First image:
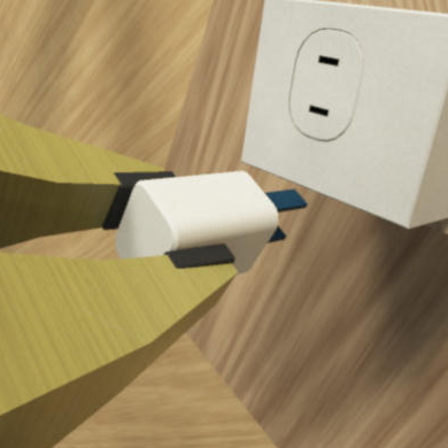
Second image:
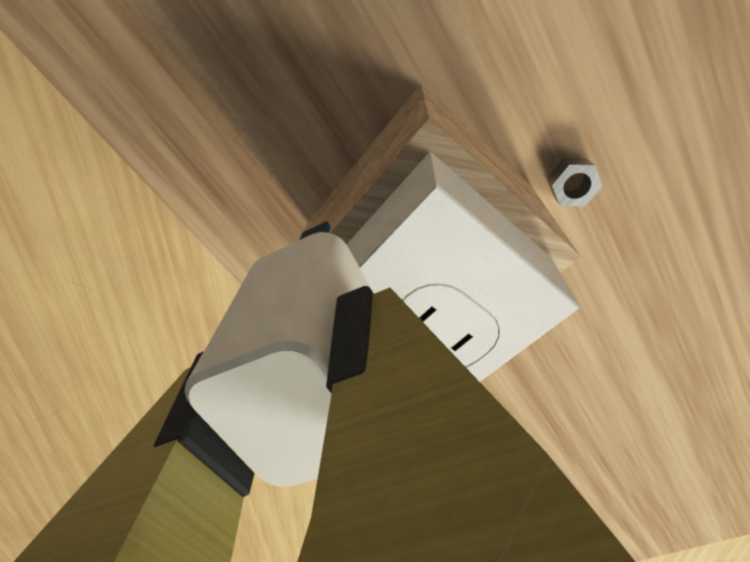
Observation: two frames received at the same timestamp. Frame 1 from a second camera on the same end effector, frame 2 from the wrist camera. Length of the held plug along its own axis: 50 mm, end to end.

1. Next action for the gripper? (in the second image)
Turn the held plug 24° anticlockwise, as seen from its tail end. Move the held plug 28 mm to the right and 22 mm away from the viewer. Then slide it straight in.
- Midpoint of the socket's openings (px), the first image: (323, 86)
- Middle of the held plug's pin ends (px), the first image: (290, 214)
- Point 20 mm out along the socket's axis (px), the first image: (270, 84)
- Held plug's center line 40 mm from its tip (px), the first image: (175, 234)
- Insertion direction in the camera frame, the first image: [0.75, -0.17, 0.64]
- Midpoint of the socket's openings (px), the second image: (443, 329)
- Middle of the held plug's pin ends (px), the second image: (330, 252)
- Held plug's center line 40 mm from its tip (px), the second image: (298, 375)
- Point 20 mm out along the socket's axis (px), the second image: (451, 386)
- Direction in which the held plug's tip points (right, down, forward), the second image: [0.04, -0.51, 0.86]
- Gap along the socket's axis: 3 mm
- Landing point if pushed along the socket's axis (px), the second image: (332, 246)
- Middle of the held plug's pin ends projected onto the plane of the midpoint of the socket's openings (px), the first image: (297, 213)
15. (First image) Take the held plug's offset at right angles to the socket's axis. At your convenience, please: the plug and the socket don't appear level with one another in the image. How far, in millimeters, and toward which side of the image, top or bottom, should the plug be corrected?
Toward the top, 33 mm
